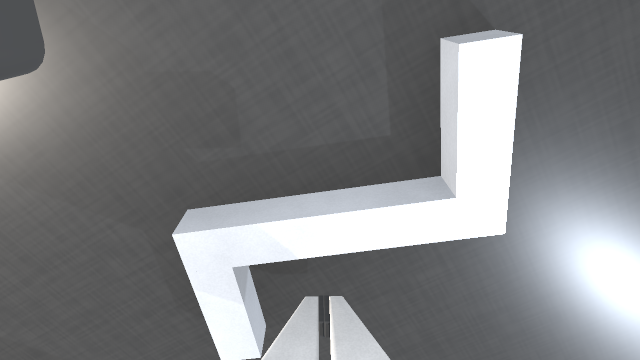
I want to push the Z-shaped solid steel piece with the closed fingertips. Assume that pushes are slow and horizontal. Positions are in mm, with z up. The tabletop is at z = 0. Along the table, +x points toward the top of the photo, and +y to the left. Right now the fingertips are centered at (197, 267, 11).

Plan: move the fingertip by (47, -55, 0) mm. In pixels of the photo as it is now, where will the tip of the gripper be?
(478, 202)

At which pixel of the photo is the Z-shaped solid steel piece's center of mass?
(337, 221)

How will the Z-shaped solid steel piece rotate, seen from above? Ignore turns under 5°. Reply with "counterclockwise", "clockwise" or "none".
counterclockwise
